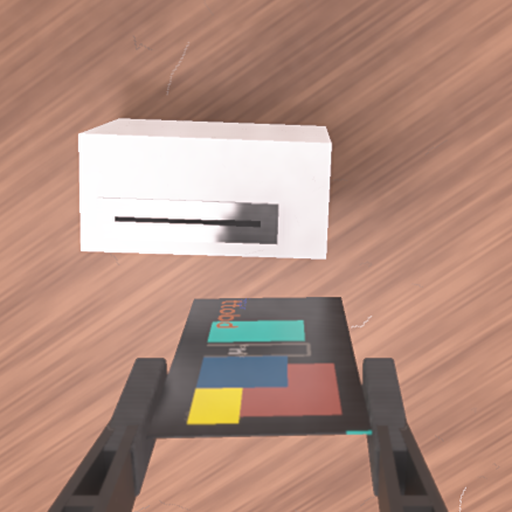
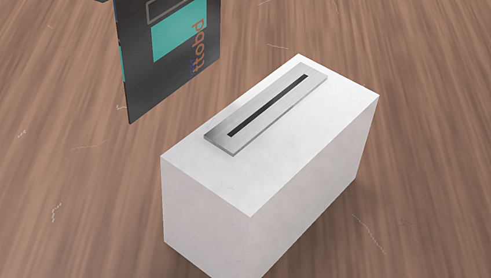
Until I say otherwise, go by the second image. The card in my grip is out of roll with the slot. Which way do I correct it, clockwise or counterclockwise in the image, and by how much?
Clockwise, by 2°.
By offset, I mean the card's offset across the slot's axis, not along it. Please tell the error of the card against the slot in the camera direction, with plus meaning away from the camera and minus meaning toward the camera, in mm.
-9.9 mm
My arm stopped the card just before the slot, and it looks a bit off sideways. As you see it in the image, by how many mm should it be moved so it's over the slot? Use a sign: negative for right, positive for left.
-39.1 mm
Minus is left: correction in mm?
39.1 mm
